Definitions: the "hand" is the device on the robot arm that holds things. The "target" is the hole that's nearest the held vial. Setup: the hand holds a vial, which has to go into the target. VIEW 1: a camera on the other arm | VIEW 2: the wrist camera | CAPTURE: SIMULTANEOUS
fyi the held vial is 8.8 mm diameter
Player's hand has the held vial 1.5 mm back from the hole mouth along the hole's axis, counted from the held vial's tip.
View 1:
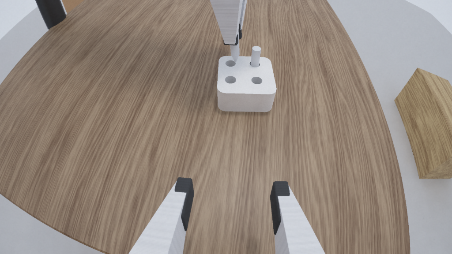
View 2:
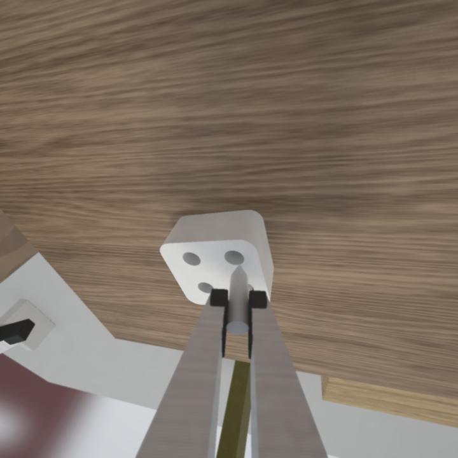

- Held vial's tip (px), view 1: (235, 61)
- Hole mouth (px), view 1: (230, 63)
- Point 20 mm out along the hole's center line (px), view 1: (230, 47)
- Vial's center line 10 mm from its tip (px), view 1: (235, 52)
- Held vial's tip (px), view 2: (239, 266)
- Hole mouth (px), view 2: (234, 258)
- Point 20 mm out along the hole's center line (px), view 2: (224, 289)
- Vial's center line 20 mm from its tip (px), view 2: (238, 296)
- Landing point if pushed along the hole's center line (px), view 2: (240, 264)
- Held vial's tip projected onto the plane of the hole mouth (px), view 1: (235, 62)
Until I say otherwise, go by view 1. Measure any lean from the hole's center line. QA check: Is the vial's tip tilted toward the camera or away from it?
The tip is tilted 11° toward the camera.
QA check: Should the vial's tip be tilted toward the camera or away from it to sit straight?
The tip should be tilted 11° away from the camera.
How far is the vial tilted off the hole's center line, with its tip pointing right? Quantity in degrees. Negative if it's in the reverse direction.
+5
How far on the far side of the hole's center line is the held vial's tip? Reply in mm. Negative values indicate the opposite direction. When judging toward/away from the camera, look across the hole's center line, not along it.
+2.1
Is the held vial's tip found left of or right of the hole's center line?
Right
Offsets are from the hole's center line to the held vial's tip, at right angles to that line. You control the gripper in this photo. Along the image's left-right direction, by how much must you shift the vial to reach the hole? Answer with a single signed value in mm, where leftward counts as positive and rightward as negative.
+5.1 mm
